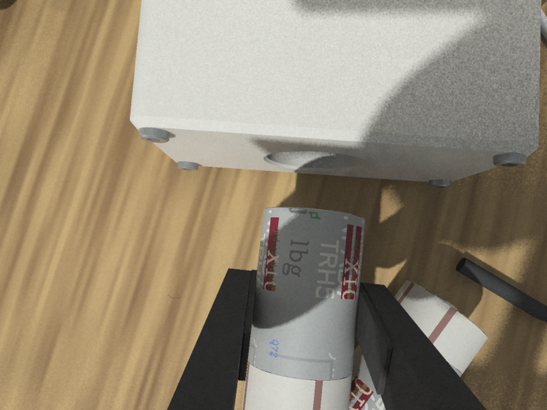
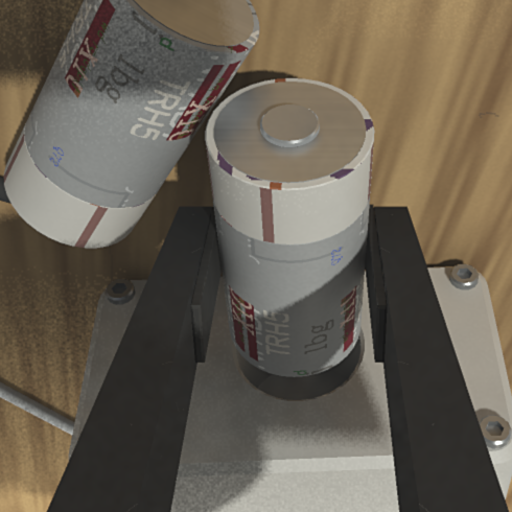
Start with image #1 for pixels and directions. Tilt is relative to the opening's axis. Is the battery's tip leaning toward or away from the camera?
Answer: It's leaning away from the camera.
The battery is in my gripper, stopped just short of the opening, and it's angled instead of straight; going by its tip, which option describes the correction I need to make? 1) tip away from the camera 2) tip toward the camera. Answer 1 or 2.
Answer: 2
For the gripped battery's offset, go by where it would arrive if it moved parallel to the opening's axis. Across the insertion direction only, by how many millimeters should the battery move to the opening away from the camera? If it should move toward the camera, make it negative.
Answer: +5 mm
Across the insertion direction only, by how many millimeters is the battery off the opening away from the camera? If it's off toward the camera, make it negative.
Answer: -5 mm
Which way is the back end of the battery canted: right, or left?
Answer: It's canted left.
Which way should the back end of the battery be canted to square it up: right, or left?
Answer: It should be canted right.
